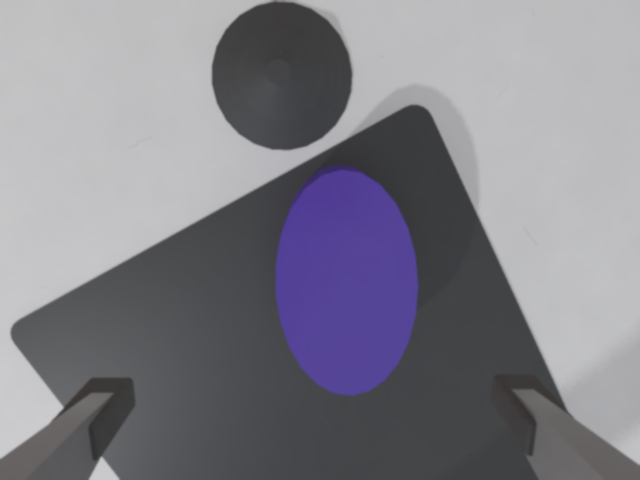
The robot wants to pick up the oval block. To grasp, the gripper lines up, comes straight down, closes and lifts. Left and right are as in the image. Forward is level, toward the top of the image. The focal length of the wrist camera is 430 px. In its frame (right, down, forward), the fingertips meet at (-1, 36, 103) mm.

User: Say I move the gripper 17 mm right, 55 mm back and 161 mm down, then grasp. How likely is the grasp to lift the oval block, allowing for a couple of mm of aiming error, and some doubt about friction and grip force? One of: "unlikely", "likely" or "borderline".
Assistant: borderline

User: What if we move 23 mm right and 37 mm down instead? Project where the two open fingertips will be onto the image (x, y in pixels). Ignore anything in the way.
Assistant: (253, 325) and (516, 324)

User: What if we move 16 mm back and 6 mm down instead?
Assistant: (149, 434) and (474, 431)

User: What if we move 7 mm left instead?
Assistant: (106, 391) and (463, 389)
